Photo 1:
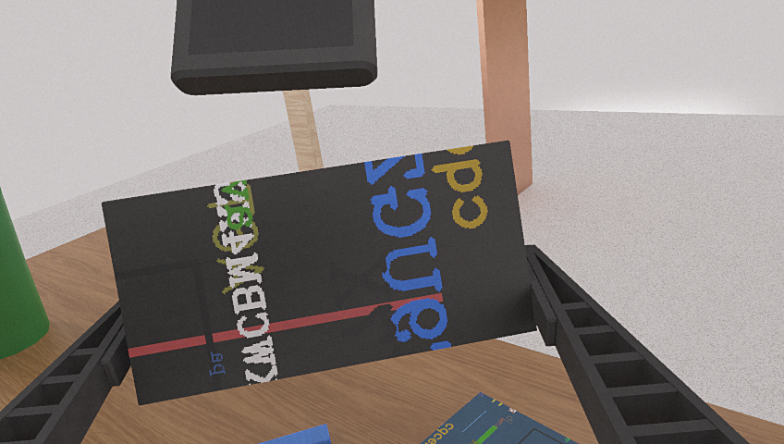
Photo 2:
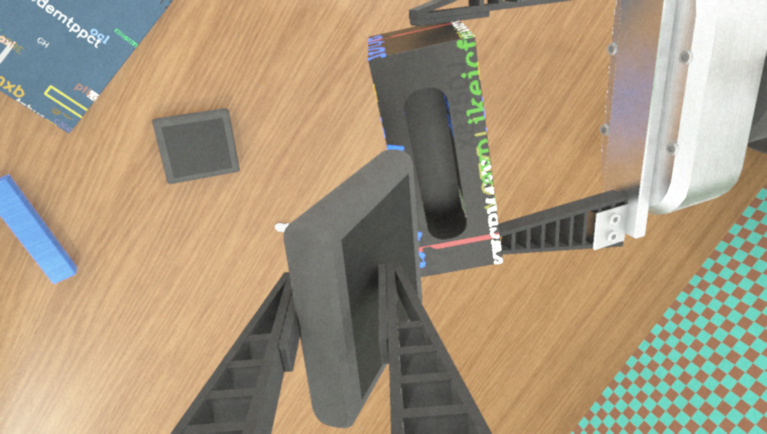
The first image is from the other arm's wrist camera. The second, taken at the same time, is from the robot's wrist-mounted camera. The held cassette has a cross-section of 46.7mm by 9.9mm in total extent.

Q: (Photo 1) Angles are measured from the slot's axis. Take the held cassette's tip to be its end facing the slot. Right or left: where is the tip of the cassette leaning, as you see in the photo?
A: left
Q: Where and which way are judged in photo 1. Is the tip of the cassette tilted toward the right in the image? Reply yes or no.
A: no
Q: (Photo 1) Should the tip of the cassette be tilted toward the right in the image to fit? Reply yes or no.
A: yes
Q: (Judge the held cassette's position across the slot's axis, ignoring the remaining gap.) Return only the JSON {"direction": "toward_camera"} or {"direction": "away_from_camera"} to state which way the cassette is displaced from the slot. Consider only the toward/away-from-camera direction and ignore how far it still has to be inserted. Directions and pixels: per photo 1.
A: {"direction": "away_from_camera"}
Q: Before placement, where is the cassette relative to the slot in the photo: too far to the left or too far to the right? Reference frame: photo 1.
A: It's too far to the left.
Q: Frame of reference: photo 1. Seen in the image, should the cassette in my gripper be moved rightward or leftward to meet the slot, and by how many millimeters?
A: Rightward, 6 mm
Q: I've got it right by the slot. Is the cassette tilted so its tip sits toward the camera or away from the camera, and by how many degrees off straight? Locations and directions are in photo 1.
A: Tip toward the camera, 20.1°
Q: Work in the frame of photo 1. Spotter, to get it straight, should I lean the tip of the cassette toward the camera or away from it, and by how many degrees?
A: Away from the camera, 20.1°
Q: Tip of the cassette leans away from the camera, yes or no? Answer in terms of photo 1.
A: No
